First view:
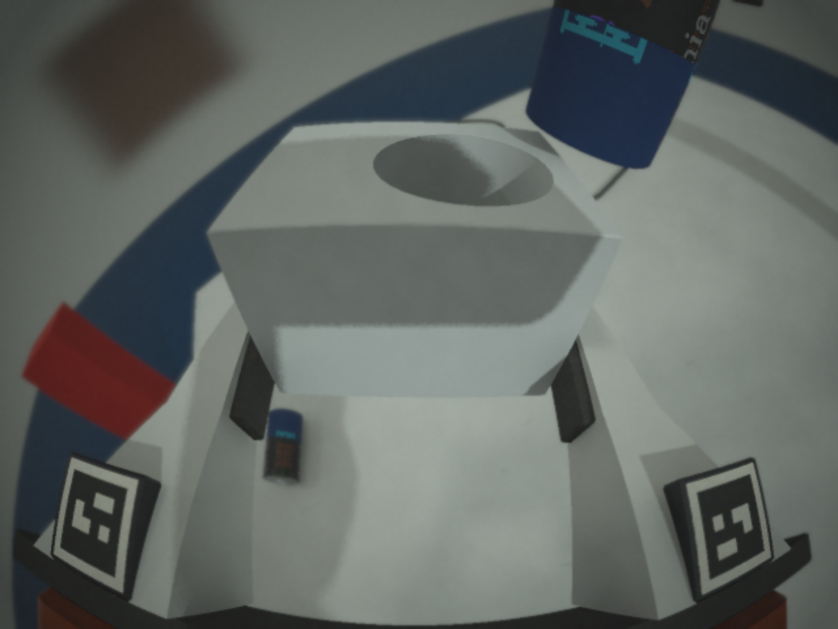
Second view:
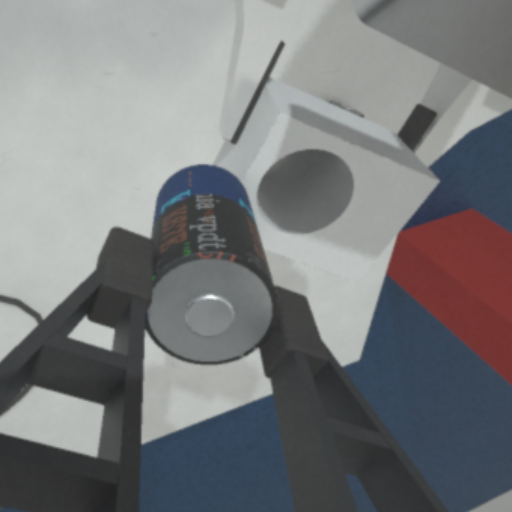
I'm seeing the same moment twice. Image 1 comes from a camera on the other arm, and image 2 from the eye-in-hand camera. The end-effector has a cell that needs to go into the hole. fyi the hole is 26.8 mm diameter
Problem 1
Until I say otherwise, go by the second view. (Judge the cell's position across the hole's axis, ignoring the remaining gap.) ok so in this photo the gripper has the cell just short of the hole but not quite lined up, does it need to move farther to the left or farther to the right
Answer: farther to the right
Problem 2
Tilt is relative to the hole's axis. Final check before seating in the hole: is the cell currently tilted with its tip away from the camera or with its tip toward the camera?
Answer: It is tilted with its tip 7° away from the camera.
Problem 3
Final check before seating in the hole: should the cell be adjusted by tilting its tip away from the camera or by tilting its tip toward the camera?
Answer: It should be adjusted by tilting its tip 7° toward the camera.
